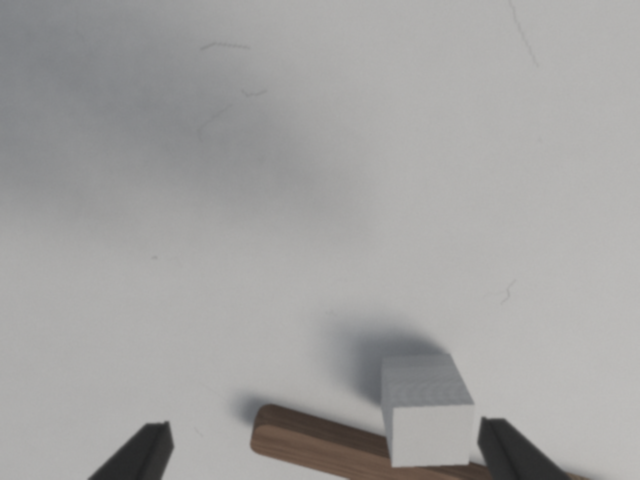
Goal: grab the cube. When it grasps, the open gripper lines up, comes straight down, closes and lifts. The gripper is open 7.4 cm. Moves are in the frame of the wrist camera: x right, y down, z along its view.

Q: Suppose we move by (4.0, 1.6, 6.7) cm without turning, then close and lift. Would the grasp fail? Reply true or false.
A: false

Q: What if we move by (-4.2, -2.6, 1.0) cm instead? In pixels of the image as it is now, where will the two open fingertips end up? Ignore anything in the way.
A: (28, 319) and (304, 315)

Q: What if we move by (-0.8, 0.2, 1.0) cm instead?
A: (157, 422) and (434, 419)
